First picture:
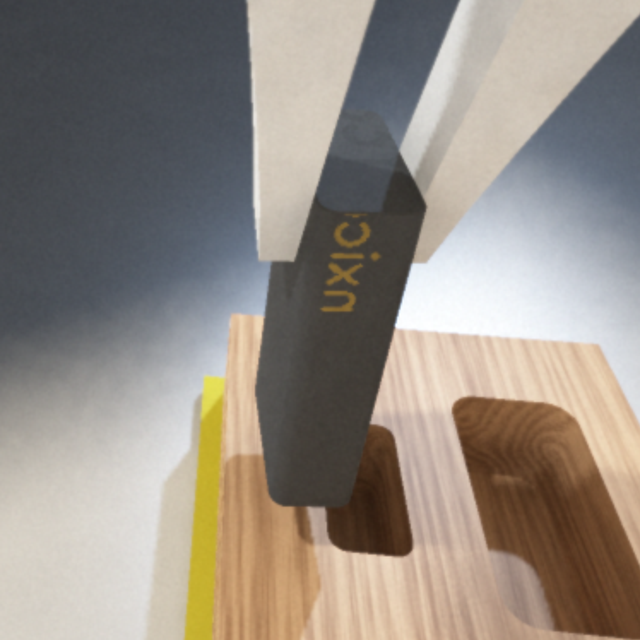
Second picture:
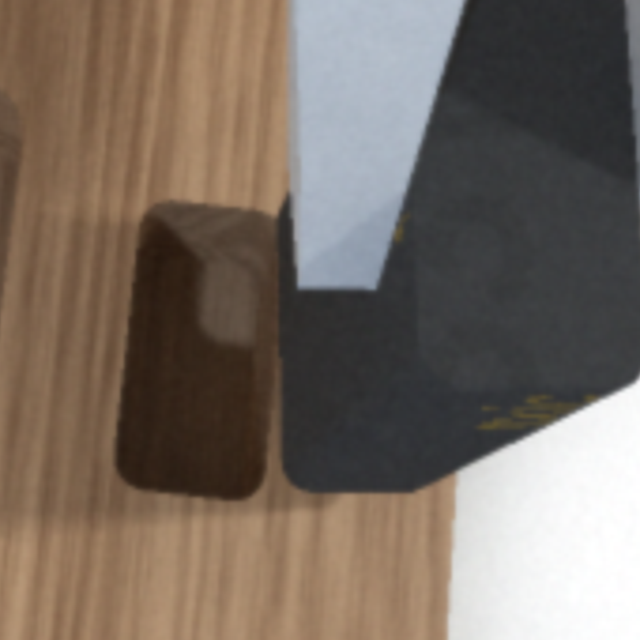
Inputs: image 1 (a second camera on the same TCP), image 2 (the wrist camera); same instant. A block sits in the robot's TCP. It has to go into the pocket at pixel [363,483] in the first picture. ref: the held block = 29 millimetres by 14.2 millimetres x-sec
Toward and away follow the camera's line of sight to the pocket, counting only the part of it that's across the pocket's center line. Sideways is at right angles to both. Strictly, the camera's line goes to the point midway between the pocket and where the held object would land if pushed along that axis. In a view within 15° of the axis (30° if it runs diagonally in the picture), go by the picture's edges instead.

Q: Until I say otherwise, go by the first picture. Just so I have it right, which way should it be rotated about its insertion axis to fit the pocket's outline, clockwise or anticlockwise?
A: Clockwise
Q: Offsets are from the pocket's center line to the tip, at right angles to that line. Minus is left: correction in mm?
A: 13.1 mm
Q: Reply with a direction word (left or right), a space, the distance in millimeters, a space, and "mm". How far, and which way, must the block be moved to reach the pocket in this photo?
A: right 13.1 mm
